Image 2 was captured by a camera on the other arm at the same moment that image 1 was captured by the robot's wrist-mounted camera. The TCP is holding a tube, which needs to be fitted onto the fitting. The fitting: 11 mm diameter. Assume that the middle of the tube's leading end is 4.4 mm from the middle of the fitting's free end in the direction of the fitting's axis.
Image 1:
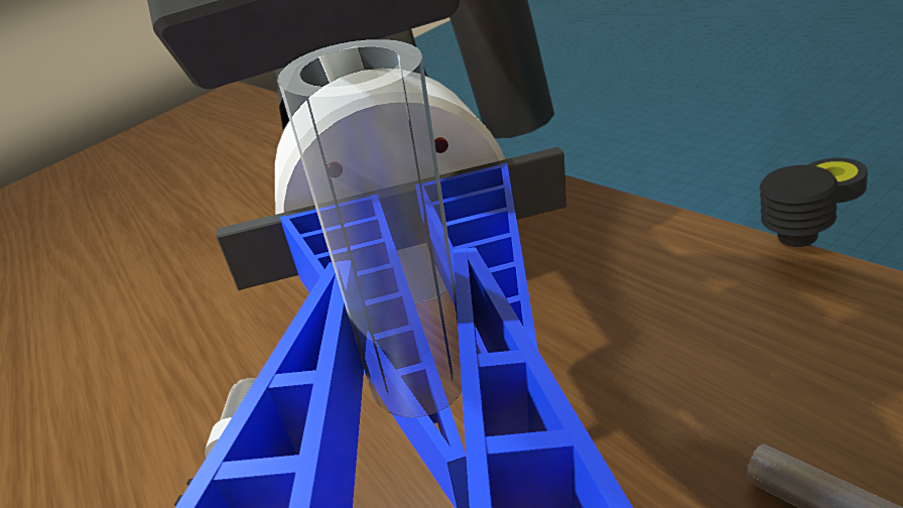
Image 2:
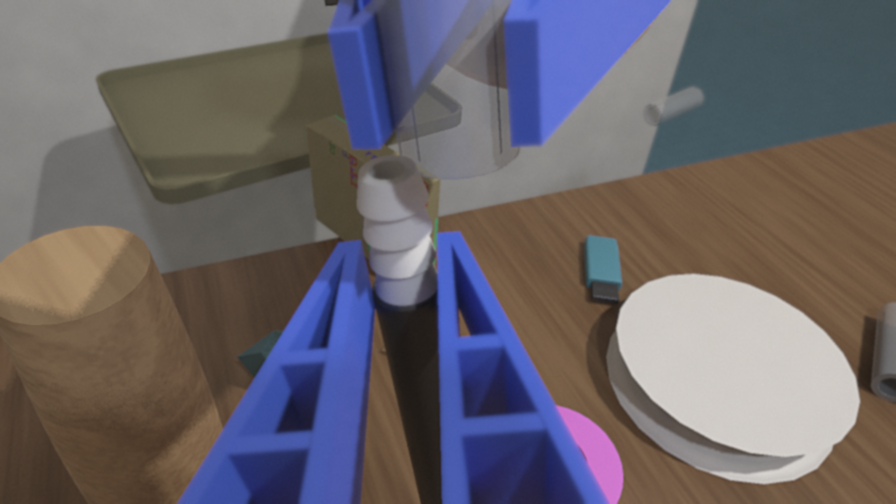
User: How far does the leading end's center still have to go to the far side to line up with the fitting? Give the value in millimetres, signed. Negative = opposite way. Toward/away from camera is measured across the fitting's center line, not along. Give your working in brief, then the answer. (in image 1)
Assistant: Image 1: leading end at (418, 377), fitting at (492, 398)
Image 2: leading end at (460, 153), fitting at (387, 170)
Let g be the gap along the axis, d the offset away from image 1's camera, and s the offset to the right in image 1
s ≈ -11.4 mm
In image 1 it looks 5.0 mm out along the axis: 0.69 g + 0.72 d + 0.06 s = 5.0
In image 2 it looks 0.6 mm out along the axis: 0.86 g - 0.49 d + 0.13 s = 0.6
Solving: g = 4.5 mm, d = 3.6 mm
=> -3.6
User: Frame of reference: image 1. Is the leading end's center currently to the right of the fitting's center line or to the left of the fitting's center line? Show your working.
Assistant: Leading end at (418, 377), fitting at (492, 398)
Gap along the axis ≈ 4.4 mm
Pushed straight on, it lands at (423, 396)
Its miss has a component of 68.2 px left
Scale that way ≈ 5.96 px/mm
Offset = 68.2 / 5.96 = 11.4 mm
=> left
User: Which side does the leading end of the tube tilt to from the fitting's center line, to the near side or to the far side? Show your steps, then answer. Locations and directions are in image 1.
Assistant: If it were straight, the tube would be seen about 47° from end-on
It's seen about 42° from end-on
Its back end leans 47 - 42 = 5° to the near side, so its leading end points to the far side
=> far side
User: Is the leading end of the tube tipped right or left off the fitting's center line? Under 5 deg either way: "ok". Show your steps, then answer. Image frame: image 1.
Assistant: Leading end at (418, 377)
50 mm back along its center line: (356, 94)
If it were straight, that would be at (350, 82)
The difference has a component of 6.0 px right
At about 8.39 px/mm, that's 6.0 / 8.39 = 0.7 mm
Its back end leans asin(0.7 / 50) = 1° that way, so its leading end points left
=> ok
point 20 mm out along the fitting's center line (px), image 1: (479, 303)
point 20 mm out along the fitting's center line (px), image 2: (363, 35)
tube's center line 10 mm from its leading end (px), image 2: (453, 81)
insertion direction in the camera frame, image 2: [0.09, 0.78, 0.62]
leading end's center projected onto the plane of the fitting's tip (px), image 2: (462, 180)
